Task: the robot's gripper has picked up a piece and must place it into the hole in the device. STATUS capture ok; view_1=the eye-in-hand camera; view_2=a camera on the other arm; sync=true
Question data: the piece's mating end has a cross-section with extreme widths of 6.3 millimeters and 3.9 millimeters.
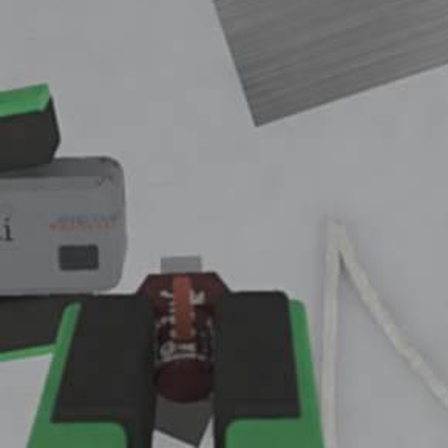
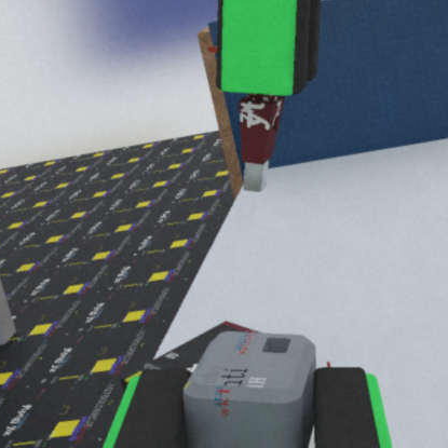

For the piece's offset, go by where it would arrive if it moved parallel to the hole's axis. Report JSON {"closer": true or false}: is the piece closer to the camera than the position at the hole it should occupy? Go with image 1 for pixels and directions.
{"closer": true}
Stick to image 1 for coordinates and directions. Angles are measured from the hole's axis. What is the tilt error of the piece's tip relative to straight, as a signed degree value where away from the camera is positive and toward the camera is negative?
-6°
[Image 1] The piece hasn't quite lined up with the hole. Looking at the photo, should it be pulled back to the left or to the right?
It should be pulled back to the left.
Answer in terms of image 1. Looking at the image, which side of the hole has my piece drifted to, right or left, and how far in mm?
Right, 16.9 mm
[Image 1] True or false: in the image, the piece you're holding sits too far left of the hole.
False
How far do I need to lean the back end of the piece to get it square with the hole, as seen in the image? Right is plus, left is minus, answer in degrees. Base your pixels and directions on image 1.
-3°
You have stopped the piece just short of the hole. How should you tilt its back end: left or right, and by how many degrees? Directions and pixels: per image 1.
Left, 3°
